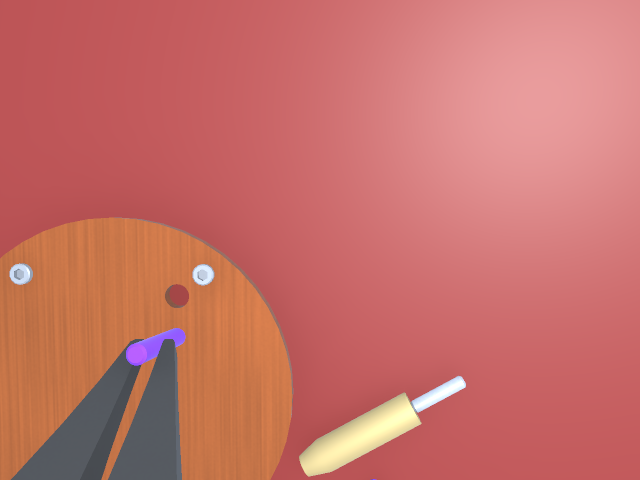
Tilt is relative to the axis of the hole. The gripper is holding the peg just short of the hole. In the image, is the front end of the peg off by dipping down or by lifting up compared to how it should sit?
down

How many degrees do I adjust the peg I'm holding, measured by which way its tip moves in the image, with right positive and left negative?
-2°

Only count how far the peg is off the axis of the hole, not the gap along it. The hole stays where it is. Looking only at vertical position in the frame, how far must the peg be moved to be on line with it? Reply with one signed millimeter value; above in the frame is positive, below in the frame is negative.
+11.5 mm
